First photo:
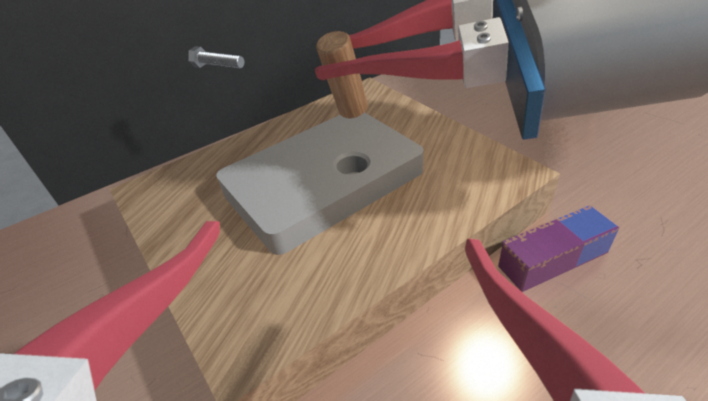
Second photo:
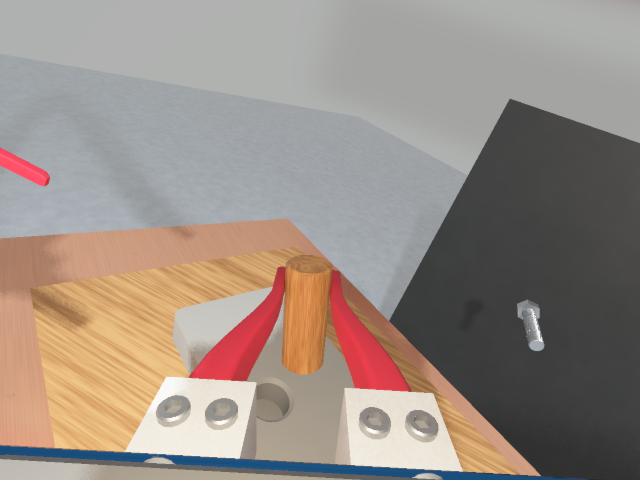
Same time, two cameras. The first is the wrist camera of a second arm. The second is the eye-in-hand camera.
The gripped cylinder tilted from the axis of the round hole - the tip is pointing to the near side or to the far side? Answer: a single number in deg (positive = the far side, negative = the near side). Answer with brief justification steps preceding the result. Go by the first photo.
If it were straight, the gripped cylinder would be seen about 60° from end-on
It's seen about 49° from end-on
Its rear end leans 60 - 49 = 11° to the near side, so its tip points to the far side
=> 11

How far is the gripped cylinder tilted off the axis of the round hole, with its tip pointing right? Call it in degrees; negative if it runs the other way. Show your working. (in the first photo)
Tip at (353, 108)
30 mm back along its center line: (338, 61)
If it were straight, that would be at (348, 53)
The difference has a component of 10.1 px left
At about 2.1 px/mm, that's 10.1 / 2.1 = 4.8 mm
Its rear end leans asin(4.8 / 30) = 9° that way, so its tip points right
=> 9

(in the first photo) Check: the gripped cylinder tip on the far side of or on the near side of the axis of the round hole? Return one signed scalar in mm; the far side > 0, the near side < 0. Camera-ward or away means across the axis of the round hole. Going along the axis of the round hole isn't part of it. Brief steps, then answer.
The first photo: tip at (353, 108), round hole at (351, 162)
The second photo: tip at (302, 361), round hole at (270, 398)
Let g be the gap along the axis, d the offset away from the first photo's camera, and s the offset to the right in the first photo
s ≈ 3.8 mm
In the first photo it looks 28.0 mm out along the axis: 0.8 g + 0.59 d - 0.01 s = 28.0
In the second photo it looks 6.6 mm across the axis (right is positive): 0.96 d + 0.26 s = 6.6
Solving: g = 30.7 mm, d = 5.8 mm
=> 5.8

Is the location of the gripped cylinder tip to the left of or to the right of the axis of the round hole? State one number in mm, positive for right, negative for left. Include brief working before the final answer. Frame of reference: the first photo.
Tip at (353, 108), round hole at (351, 162)
Gap along the axis ≈ 30.6 mm
Pushed straight in, it lands at (357, 156)
Its miss has a component of 6.8 px right
Scale that way ≈ 1.76 px/mm
Offset = 6.8 / 1.76 = 3.9 mm
=> 3.9

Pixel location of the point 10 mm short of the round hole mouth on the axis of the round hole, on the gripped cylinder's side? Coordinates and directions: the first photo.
(350, 148)

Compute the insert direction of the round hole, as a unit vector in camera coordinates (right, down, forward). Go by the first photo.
[0.08, 0.74, 0.66]

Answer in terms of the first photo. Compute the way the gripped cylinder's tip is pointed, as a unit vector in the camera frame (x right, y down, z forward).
[0.23, 0.57, 0.79]

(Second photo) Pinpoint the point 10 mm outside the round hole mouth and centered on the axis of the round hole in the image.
(275, 384)

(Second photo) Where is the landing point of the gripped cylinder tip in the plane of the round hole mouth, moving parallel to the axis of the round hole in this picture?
(283, 408)

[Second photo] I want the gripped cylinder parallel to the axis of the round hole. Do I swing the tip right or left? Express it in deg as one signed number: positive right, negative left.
-14

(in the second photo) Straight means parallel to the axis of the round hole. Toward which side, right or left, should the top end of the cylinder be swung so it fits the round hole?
right
